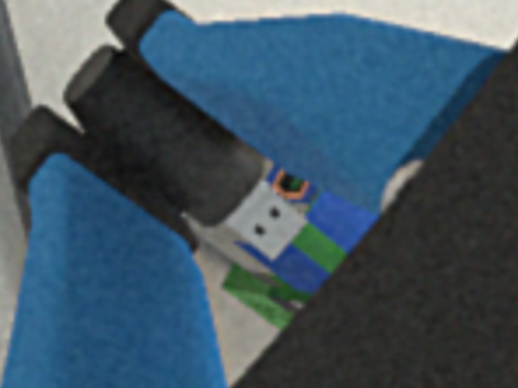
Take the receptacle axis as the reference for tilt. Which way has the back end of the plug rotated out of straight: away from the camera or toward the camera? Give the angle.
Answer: Toward the camera, 3°
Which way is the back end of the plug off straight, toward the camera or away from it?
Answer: Toward the camera, by 3°.
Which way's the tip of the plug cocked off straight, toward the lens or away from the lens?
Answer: Away
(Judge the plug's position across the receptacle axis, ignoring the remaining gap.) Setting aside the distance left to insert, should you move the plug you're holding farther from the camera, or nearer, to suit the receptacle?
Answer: Farther
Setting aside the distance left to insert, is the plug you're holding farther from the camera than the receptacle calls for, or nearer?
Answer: Nearer
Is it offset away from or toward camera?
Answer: Toward
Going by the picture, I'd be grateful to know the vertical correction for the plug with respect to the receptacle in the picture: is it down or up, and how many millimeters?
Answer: Up, 9.2 mm
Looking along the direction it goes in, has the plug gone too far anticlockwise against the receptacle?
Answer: No
